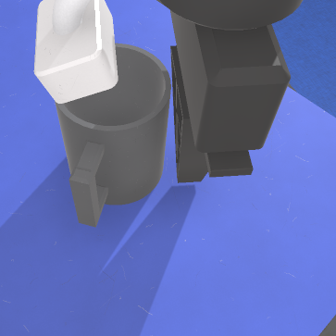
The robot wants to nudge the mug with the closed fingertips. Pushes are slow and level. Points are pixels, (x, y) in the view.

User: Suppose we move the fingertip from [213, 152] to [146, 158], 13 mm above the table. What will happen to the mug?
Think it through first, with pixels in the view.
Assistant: In the view, it goes mostly left.
The center of mass is at [112, 140]. Projected to the push's height, it's at [113, 160].
The push's line passes through the center of mass.
Pushing left, through the center of mass, slides it with almost no turn.
Answer: It slides along with almost no turn.
